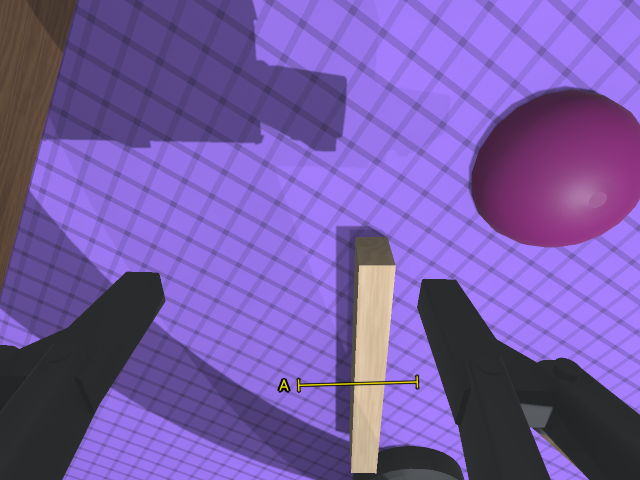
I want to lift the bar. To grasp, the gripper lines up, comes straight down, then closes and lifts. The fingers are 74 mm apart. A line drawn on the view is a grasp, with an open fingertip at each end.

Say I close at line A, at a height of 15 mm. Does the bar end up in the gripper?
Yes.
